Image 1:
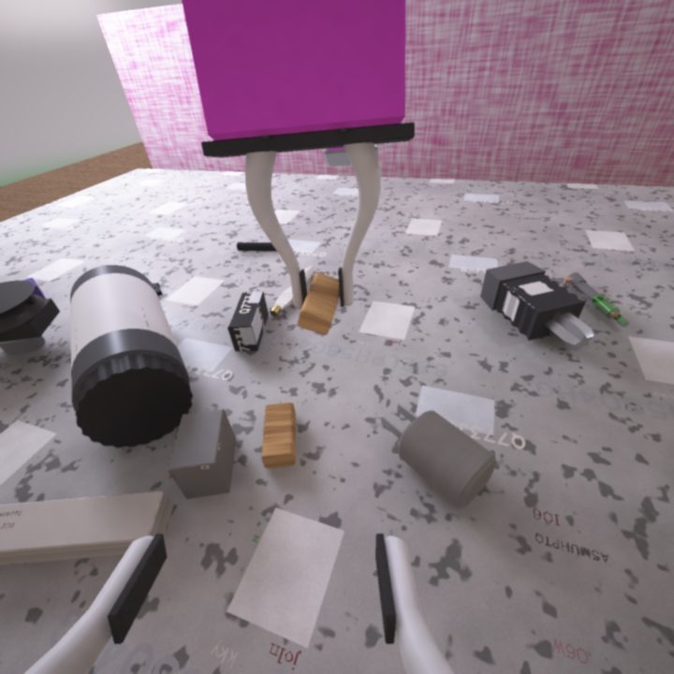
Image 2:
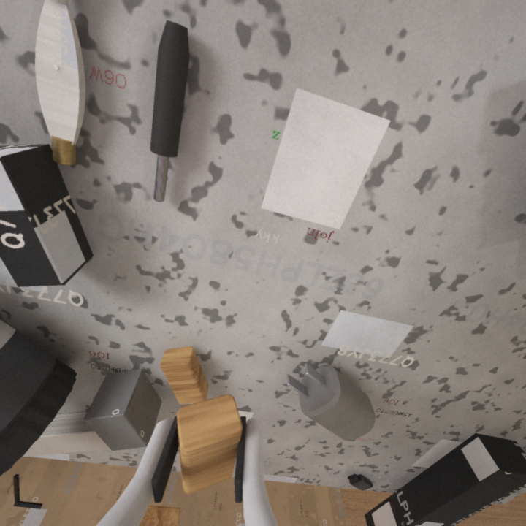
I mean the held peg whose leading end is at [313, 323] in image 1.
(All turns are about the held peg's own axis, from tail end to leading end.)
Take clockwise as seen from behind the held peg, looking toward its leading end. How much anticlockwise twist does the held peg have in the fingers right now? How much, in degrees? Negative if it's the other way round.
20
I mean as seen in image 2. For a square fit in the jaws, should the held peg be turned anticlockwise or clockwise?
clockwise
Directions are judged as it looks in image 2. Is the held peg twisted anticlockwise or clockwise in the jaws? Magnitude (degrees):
20° anticlockwise
